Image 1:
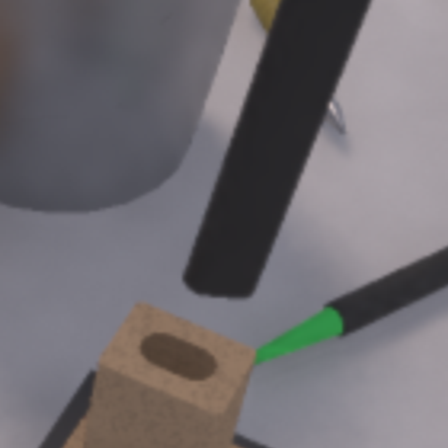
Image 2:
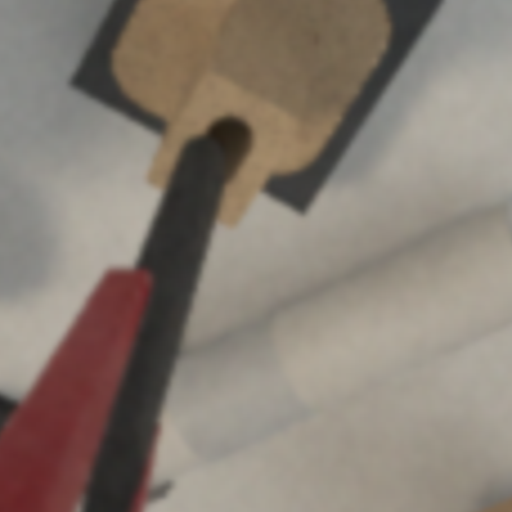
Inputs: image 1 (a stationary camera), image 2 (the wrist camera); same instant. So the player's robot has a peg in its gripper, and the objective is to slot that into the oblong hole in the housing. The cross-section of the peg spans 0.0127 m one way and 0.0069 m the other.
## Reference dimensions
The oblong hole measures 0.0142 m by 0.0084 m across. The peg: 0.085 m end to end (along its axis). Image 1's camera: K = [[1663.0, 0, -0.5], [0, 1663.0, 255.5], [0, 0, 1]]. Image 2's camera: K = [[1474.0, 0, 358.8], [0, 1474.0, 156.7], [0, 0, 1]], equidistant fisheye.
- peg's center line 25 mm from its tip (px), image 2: (180, 235)
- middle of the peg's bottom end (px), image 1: (219, 282)
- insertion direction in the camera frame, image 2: [0.05, -0.41, 0.91]
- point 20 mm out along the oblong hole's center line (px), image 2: (204, 203)
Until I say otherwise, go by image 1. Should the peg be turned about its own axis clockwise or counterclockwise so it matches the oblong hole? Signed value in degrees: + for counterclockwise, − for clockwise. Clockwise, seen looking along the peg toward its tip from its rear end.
-29
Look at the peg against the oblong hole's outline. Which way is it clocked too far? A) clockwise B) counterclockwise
B
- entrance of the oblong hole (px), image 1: (178, 356)
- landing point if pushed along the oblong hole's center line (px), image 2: (217, 128)
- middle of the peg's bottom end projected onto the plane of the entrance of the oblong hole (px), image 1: (201, 354)
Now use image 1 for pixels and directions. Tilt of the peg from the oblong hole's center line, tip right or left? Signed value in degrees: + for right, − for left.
-5
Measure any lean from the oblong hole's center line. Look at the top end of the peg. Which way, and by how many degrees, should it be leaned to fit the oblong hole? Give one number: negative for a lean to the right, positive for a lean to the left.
+5°
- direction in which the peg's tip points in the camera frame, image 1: [-0.16, 0.68, 0.71]
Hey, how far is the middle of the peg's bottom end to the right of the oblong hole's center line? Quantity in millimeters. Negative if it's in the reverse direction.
4
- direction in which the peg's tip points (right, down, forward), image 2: [0.02, -0.33, 0.94]
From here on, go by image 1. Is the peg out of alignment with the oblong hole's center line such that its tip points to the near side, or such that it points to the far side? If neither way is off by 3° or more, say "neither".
neither
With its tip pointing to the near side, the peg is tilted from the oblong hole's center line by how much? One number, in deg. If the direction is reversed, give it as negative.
0
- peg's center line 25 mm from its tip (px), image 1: (259, 176)
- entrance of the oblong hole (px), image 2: (221, 152)
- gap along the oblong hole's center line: 18 mm
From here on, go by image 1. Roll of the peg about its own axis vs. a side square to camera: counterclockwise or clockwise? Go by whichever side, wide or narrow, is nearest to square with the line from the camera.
counterclockwise
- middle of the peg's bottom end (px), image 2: (201, 174)
